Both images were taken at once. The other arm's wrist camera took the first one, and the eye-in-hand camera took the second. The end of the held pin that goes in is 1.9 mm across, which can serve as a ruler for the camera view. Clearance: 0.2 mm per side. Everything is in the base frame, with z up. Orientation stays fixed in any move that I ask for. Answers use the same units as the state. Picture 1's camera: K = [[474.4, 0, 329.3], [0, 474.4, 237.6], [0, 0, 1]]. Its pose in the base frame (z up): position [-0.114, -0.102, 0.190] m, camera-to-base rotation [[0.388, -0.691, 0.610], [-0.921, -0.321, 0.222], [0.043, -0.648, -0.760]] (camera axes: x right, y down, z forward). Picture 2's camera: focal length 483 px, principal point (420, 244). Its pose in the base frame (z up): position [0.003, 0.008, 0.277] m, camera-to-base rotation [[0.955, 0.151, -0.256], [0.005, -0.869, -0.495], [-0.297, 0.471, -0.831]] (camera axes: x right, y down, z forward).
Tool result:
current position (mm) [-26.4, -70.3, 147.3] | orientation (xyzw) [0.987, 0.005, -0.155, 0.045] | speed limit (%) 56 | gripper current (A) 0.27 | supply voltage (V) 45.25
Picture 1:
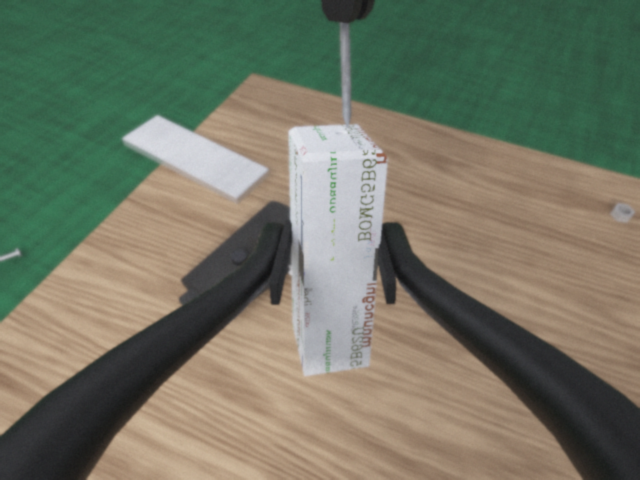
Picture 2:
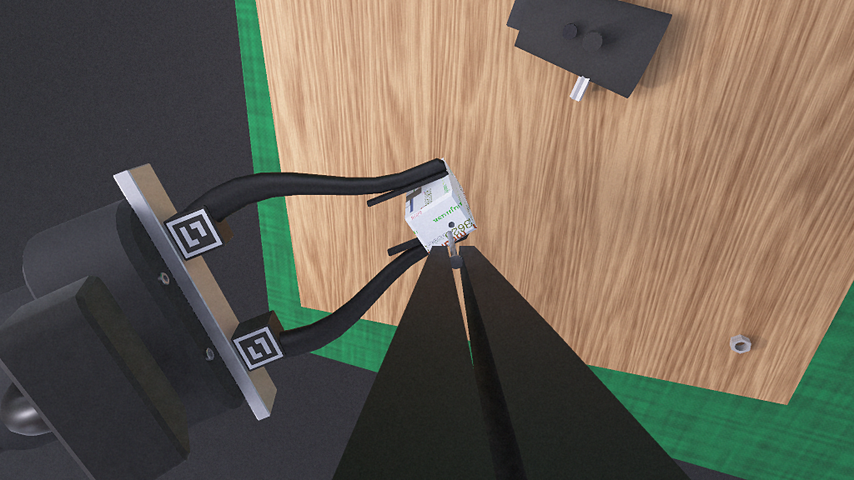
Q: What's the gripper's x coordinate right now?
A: -26.4
